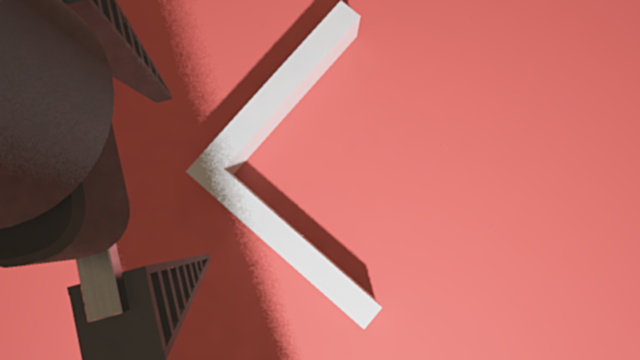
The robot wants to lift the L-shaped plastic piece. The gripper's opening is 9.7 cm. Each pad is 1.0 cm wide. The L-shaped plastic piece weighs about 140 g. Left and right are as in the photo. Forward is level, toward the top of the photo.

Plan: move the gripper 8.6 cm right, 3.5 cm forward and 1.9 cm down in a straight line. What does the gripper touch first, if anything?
Nothing
